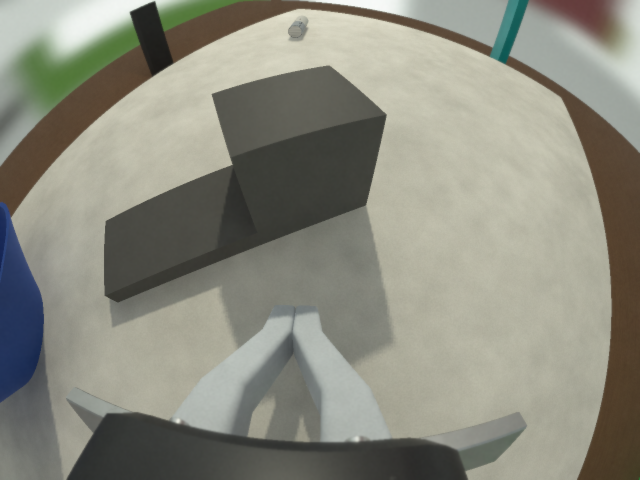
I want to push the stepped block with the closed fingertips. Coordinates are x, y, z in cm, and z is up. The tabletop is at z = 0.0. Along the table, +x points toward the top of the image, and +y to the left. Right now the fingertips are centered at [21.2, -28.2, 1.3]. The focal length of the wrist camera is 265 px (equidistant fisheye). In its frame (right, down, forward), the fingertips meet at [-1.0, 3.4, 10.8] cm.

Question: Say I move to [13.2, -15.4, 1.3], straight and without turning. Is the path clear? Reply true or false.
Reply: true

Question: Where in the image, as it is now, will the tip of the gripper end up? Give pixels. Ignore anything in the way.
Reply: [67, 430]

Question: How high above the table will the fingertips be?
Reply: 1.3 cm
